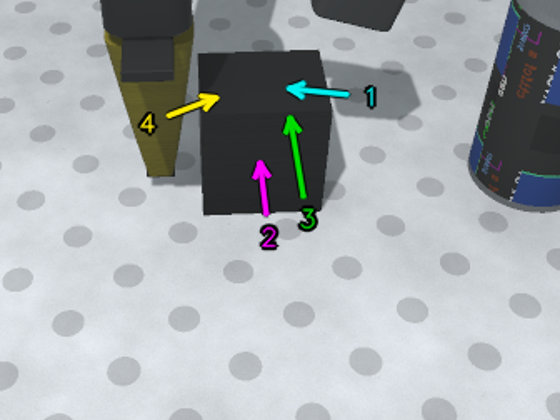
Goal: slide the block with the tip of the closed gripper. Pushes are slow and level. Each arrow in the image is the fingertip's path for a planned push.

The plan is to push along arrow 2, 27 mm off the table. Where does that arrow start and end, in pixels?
From (266, 213) to (260, 163)

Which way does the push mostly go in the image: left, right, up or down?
up

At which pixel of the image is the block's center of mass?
(260, 133)

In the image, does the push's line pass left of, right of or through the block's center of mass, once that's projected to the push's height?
Through it

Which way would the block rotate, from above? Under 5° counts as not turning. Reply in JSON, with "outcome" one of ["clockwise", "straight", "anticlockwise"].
{"outcome": "straight"}
